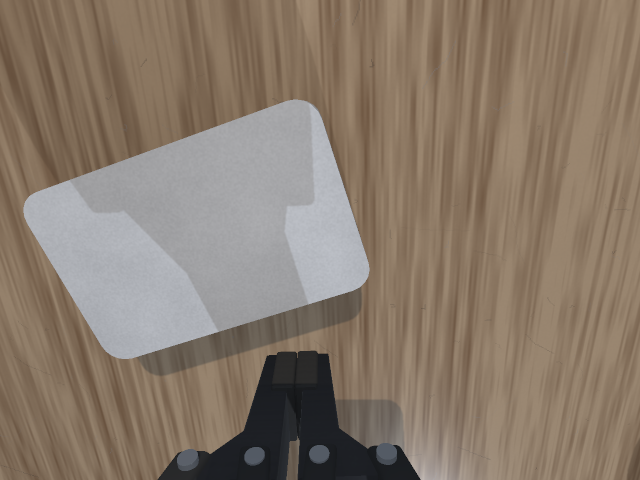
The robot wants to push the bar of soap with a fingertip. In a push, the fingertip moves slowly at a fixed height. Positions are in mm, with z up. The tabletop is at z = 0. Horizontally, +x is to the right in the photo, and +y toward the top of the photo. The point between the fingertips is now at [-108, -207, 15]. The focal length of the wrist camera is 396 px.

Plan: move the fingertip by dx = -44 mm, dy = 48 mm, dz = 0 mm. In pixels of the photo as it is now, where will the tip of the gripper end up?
[144, 238]

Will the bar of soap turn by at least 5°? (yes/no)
yes
